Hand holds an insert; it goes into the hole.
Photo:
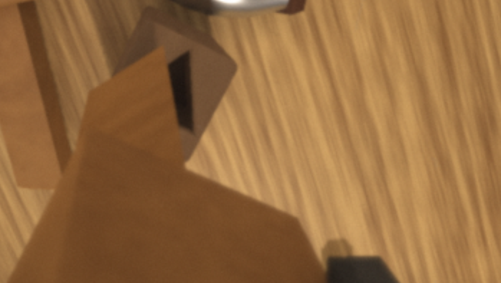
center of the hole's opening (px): [167, 93]
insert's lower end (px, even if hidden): [139, 87]
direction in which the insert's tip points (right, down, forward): [-0.04, -0.33, 0.94]

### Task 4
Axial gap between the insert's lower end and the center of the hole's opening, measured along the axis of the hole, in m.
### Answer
Unclear from nearly end-on: roughly 0.0000 to 0.0120 m. A look from the side would help.
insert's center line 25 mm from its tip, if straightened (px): [138, 114]
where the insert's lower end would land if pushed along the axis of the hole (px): [140, 79]

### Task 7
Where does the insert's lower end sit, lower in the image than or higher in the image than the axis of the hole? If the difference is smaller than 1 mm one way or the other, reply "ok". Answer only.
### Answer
higher

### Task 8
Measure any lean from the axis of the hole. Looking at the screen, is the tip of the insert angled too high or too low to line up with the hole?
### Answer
Too high

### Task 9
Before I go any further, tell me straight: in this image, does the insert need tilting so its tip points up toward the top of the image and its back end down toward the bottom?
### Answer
No

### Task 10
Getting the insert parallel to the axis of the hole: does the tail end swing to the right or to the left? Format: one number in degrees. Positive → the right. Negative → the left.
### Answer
-1

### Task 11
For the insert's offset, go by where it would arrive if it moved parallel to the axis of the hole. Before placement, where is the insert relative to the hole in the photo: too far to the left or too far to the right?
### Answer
It's too far to the left.
